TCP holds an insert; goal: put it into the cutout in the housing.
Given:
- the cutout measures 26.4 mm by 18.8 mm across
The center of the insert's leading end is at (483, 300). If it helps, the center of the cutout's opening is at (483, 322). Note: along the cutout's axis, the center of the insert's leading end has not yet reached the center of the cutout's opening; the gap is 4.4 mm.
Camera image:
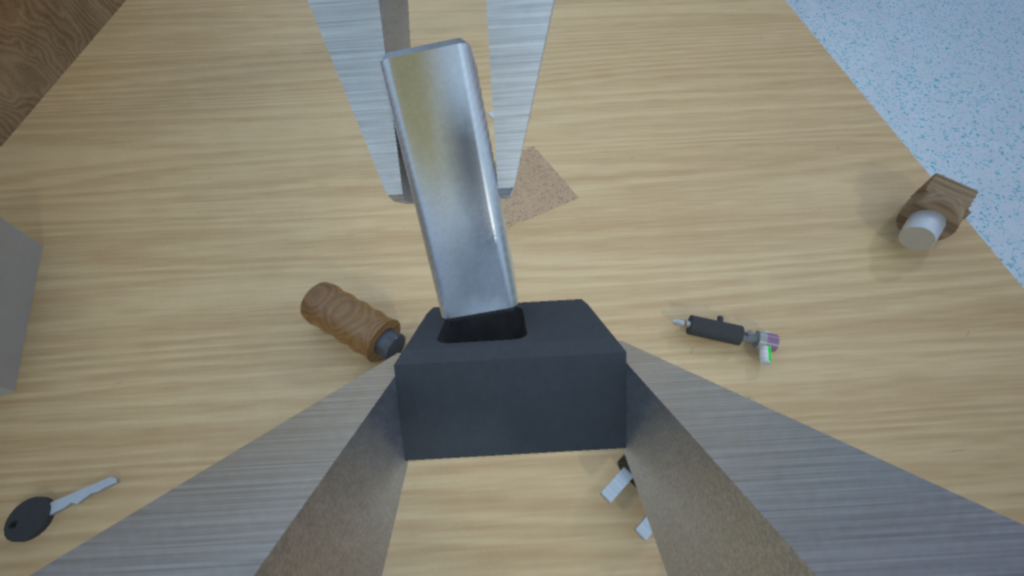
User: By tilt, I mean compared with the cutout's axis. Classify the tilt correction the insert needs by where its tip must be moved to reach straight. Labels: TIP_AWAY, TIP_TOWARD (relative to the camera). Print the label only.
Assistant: TIP_TOWARD
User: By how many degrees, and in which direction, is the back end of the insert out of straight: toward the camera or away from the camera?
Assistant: 4°, toward the camera
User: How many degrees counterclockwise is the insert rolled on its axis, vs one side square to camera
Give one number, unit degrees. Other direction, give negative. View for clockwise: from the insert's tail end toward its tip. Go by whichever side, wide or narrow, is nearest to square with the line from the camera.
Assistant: -7
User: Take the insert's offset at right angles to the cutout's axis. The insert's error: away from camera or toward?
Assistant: Away from the camera.
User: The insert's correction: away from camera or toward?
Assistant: Toward the camera.
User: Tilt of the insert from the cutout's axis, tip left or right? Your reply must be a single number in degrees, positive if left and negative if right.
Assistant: -8
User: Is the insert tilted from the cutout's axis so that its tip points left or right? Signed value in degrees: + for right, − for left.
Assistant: 8
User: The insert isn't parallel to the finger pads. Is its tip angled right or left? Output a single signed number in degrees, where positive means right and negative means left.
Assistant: 7
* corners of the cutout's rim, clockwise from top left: (449, 310), (522, 306), (528, 338), (434, 344)
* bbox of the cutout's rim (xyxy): [434, 306, 528, 344]
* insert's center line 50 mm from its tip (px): (434, 70)
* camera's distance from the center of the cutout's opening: 10.0 cm
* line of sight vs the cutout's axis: 74 degrees
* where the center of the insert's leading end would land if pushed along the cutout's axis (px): (484, 317)
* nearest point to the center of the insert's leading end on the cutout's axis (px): (482, 304)
